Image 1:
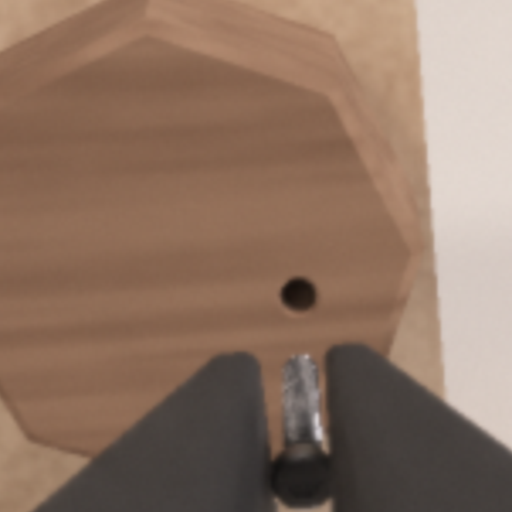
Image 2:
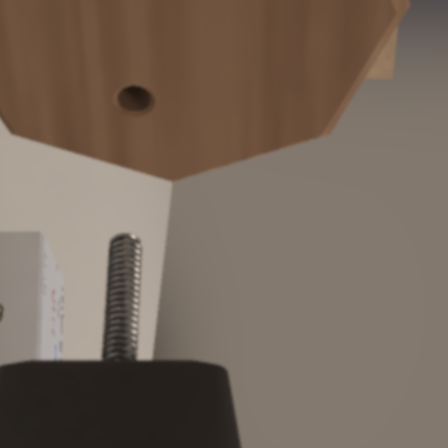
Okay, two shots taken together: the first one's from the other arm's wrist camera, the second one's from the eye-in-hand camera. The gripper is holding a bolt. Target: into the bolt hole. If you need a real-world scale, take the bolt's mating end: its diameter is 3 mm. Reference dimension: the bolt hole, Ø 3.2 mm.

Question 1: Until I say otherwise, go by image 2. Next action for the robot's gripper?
It's lined up and straight, so guide it straight in.
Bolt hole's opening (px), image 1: x=298, y=296
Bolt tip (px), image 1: x=300, y=371
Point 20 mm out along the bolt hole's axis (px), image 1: x=299, y=378
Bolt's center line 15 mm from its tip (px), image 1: x=302, y=442
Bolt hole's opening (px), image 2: x=134, y=101
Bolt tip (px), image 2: x=125, y=243
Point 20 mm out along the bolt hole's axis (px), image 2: x=123, y=255
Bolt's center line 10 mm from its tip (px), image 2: x=120, y=331
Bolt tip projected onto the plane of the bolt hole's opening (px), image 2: x=134, y=101
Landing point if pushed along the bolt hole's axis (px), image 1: x=299, y=295
